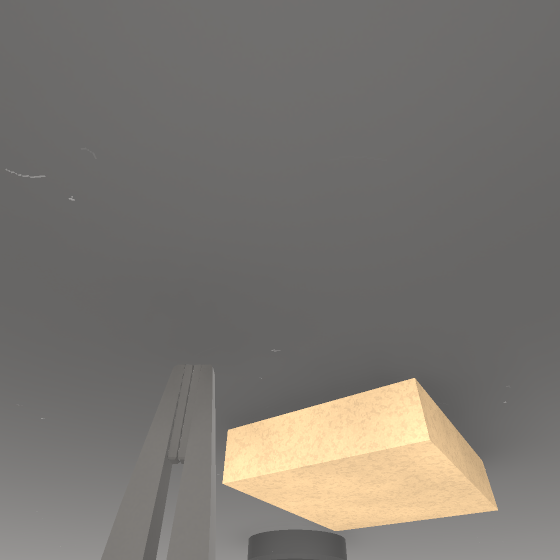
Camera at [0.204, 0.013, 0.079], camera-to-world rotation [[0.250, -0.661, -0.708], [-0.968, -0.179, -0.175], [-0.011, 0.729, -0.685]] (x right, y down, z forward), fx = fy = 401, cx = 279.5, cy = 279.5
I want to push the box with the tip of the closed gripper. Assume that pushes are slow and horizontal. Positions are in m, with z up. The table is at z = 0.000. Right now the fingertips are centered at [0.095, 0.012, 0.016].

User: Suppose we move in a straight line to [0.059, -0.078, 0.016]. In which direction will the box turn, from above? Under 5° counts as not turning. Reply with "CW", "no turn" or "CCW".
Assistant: CW

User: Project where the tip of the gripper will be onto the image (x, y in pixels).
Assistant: [410, 443]

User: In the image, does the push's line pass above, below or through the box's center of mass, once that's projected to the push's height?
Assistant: Above it

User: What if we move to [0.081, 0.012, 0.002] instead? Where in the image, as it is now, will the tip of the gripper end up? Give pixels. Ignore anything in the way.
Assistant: [197, 352]
